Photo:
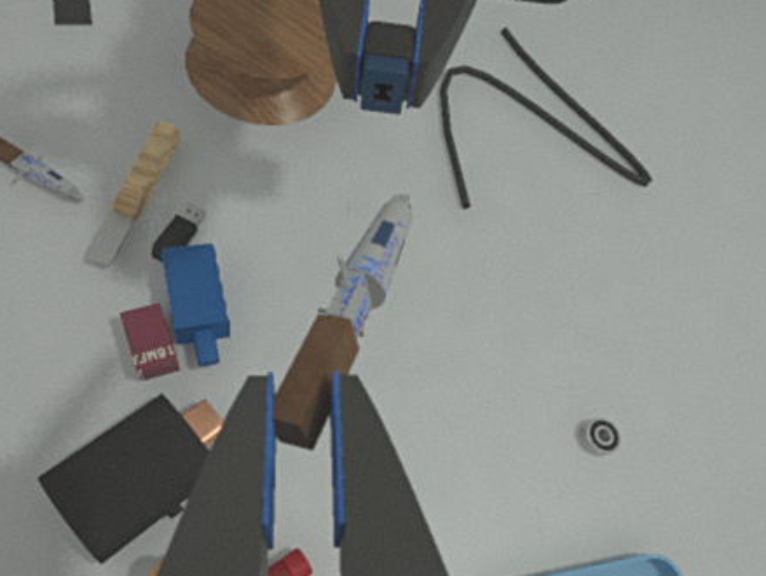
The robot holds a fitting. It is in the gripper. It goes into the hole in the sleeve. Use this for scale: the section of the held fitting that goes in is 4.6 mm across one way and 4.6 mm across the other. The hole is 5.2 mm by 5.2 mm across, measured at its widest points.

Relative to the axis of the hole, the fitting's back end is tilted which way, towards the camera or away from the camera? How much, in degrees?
1° towards
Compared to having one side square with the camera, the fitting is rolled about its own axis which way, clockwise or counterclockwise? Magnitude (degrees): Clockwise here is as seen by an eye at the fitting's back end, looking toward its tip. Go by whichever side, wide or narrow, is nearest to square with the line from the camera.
29° counterclockwise
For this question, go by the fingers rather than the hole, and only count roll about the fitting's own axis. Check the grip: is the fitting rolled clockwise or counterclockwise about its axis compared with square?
counterclockwise
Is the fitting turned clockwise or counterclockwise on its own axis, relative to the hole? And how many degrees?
17° counterclockwise
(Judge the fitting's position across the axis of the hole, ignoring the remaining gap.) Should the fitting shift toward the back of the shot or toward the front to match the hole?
Toward the front
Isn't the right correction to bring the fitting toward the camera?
Yes
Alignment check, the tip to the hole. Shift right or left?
left
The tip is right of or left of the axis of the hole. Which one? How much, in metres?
0.009 m right
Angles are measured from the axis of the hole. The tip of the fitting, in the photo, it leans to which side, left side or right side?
right
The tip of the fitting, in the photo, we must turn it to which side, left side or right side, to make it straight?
left
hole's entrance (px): [382, 92]
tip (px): [404, 198]
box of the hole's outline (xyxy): [373, 83, 392, 102]
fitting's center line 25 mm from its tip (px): [371, 265]
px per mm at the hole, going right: 3.4
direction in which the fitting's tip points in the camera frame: [0.37, -0.79, 0.49]
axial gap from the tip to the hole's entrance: 0.040 m
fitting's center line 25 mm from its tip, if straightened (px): [398, 271]
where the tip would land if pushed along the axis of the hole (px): [413, 104]
